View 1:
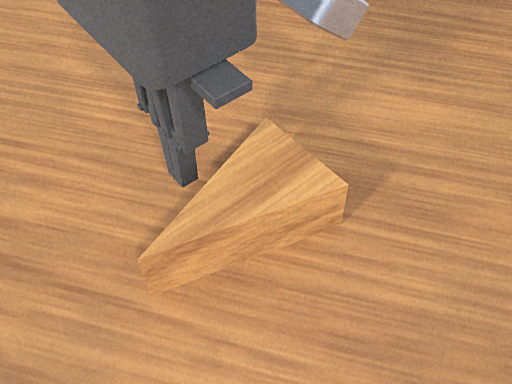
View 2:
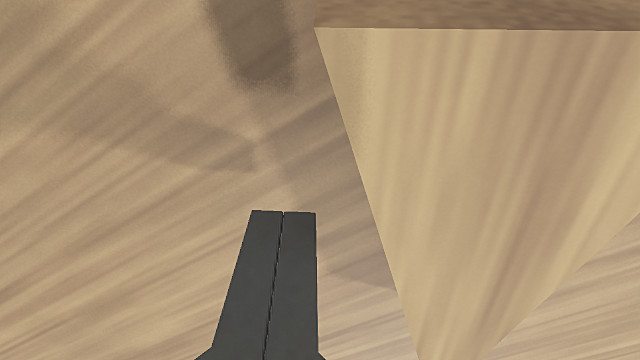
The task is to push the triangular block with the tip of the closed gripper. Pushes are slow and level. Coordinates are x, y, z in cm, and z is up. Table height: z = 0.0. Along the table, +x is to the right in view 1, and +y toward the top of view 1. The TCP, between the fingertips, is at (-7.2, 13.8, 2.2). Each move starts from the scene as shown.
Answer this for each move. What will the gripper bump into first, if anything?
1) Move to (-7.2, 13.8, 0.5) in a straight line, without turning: Nothing
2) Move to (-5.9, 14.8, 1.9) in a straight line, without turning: Nothing
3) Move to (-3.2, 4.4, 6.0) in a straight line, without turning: The triangular block
